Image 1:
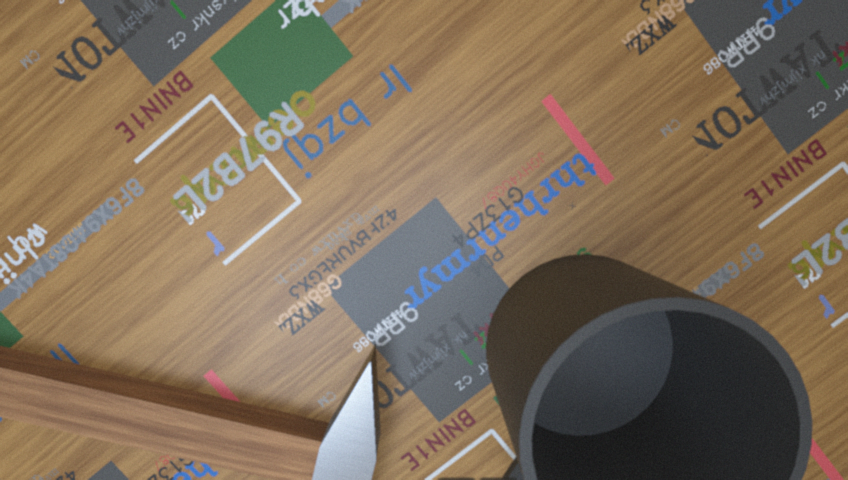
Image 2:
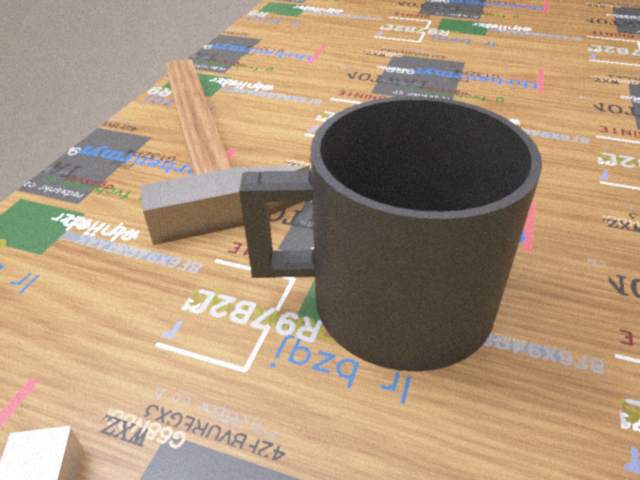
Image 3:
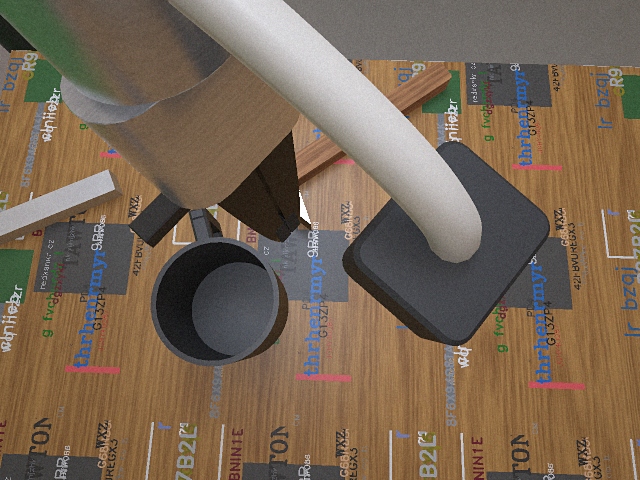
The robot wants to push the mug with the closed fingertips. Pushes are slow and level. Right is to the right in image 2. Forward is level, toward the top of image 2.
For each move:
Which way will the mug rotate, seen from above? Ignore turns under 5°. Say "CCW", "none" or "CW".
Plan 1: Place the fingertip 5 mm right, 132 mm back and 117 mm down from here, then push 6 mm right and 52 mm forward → none
